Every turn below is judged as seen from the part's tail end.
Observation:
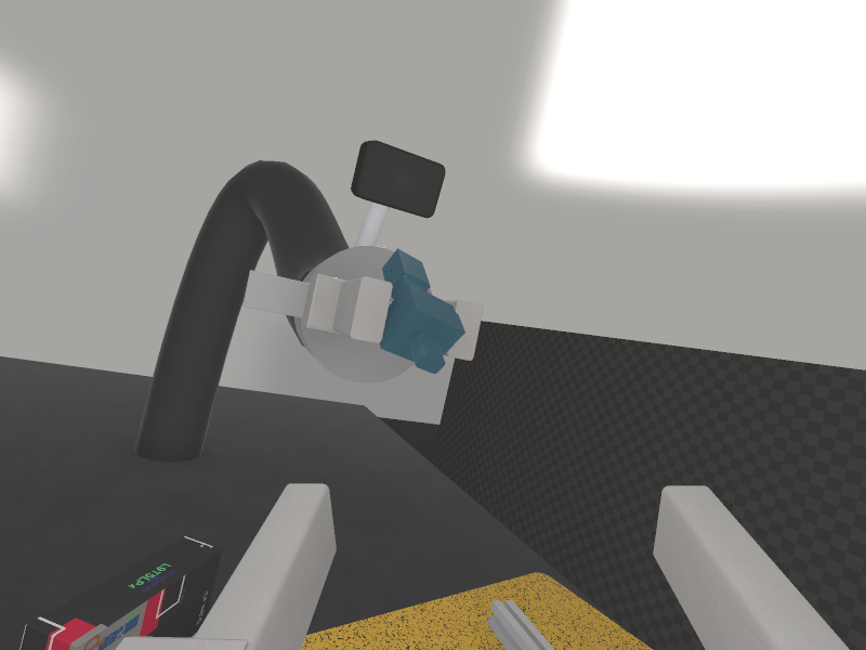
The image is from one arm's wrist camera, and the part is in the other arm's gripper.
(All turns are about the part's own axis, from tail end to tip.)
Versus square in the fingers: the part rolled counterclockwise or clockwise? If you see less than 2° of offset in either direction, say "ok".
counterclockwise

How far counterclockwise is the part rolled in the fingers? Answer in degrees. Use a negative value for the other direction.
16
